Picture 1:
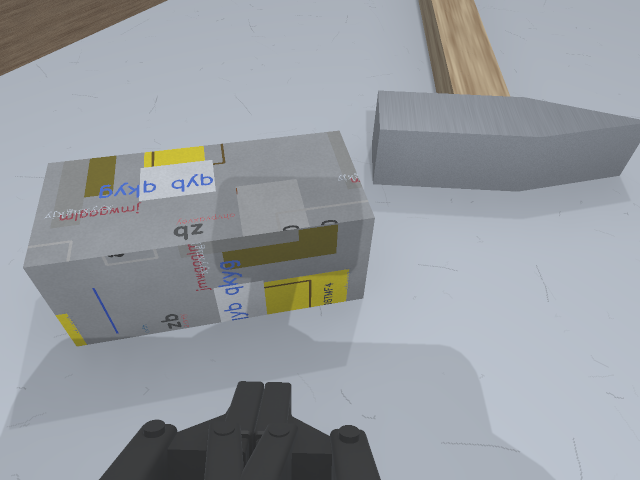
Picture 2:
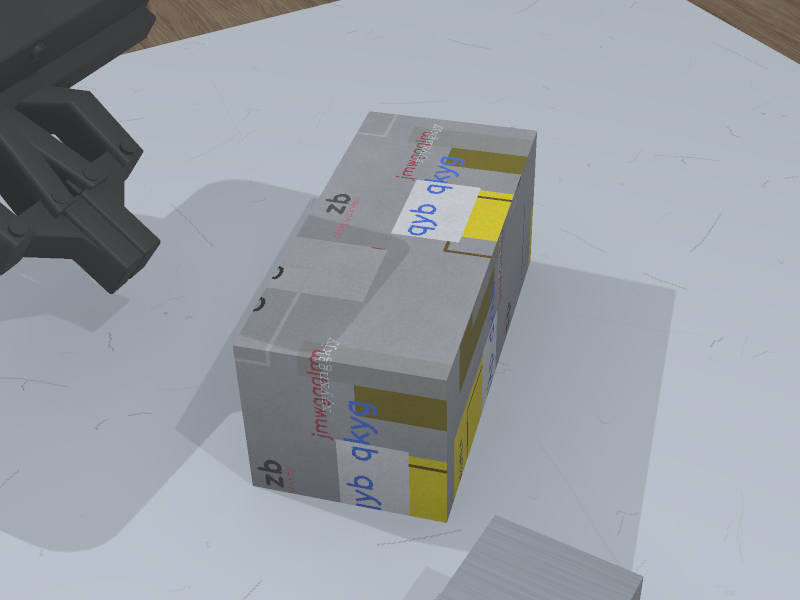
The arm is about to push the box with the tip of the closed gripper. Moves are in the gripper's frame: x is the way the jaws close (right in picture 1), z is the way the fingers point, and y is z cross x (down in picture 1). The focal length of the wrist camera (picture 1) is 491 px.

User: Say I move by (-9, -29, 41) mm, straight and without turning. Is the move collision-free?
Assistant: No
